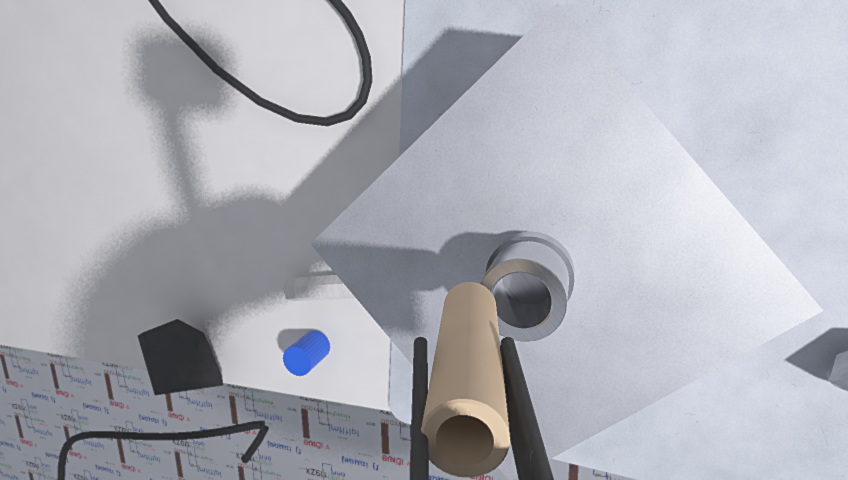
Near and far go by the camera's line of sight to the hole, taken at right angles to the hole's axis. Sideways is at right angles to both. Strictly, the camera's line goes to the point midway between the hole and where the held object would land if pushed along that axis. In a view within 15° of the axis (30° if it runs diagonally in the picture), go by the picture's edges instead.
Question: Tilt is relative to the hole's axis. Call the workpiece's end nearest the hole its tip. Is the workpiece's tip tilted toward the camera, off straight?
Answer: No.
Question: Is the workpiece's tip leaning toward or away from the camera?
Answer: It's leaning away from the camera.
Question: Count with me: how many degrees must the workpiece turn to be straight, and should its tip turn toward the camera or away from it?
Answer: 5 degrees, toward the camera.
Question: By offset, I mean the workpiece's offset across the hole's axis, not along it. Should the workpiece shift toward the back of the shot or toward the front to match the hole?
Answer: Toward the front
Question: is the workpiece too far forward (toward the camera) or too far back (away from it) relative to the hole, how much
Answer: too far back, 9.0 mm
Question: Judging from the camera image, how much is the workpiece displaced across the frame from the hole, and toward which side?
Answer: 15.5 mm toward the left
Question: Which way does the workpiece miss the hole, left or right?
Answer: left
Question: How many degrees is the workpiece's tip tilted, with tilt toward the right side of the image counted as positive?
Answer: -10°
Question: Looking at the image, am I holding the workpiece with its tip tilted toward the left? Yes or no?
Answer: Yes
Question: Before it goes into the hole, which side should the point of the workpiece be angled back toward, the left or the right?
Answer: It should be angled back toward the right.
